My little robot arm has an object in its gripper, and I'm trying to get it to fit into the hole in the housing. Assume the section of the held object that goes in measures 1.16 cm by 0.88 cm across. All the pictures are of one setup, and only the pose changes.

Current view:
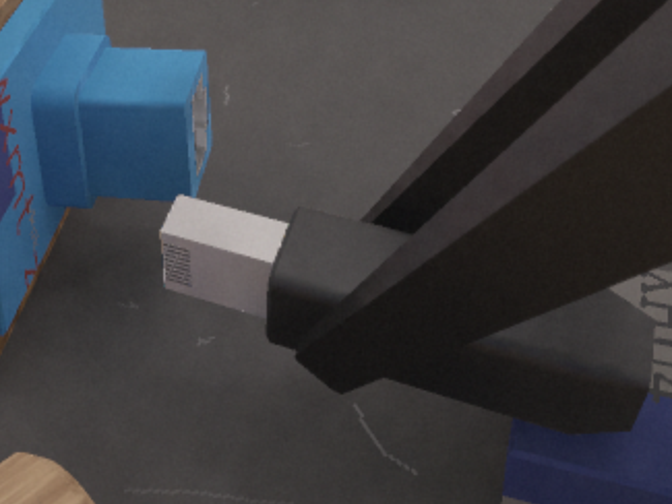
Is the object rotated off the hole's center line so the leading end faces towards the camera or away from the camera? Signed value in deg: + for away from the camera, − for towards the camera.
4
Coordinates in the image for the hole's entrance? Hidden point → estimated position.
(199, 125)
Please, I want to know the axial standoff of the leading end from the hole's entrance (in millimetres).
1 mm

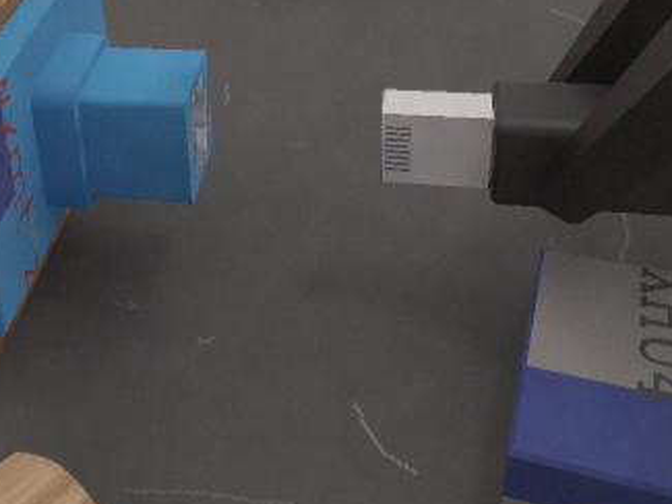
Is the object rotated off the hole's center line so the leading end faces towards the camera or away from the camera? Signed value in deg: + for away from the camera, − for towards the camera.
0
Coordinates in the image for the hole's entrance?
(199, 125)
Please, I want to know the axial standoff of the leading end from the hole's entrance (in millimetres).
27 mm

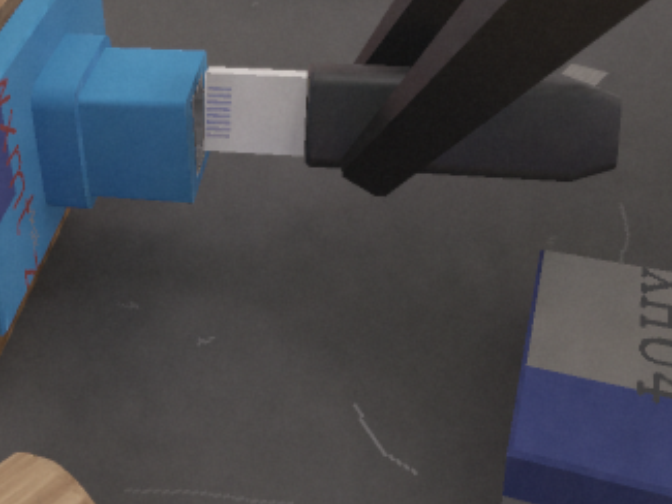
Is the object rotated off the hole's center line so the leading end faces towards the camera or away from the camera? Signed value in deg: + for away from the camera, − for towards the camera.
-7
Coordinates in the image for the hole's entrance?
(199, 125)
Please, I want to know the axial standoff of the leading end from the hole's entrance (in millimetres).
1 mm

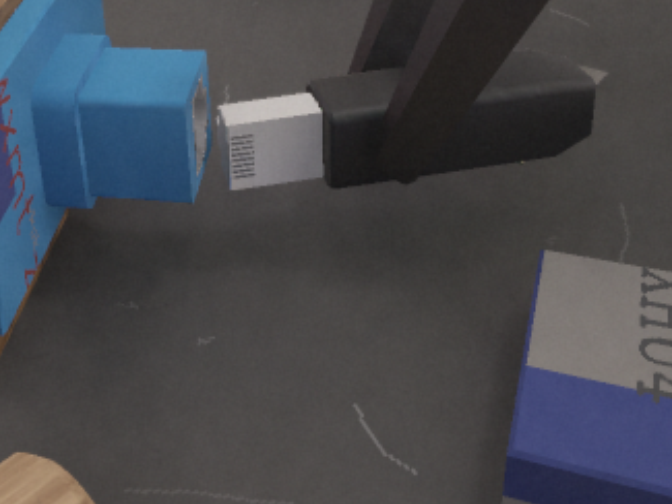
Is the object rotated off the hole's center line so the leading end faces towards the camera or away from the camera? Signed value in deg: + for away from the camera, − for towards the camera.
-18
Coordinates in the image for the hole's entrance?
(199, 125)
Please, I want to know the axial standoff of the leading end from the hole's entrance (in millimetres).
3 mm

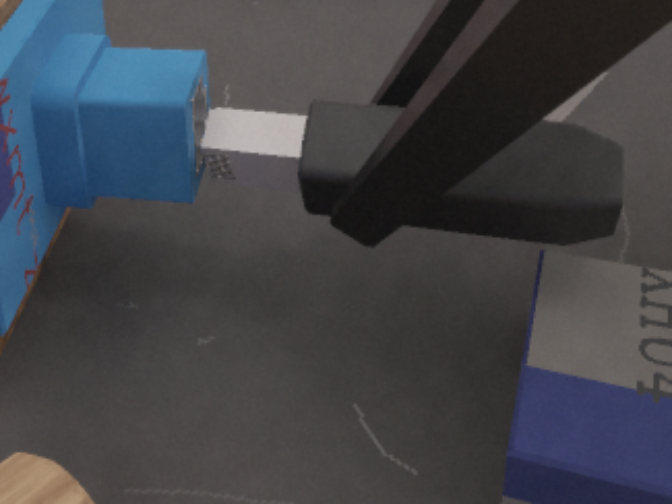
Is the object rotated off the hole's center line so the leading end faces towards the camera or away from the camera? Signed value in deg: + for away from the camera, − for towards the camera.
4
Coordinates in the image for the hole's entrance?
(199, 125)
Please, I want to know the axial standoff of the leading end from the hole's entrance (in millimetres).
2 mm

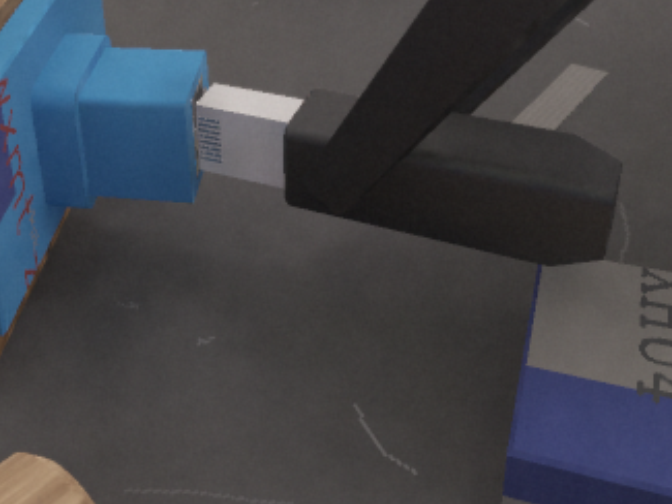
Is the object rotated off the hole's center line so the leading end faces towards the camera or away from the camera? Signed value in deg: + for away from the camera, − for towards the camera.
12
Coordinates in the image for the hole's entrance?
(199, 125)
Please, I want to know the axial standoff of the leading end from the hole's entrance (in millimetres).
1 mm
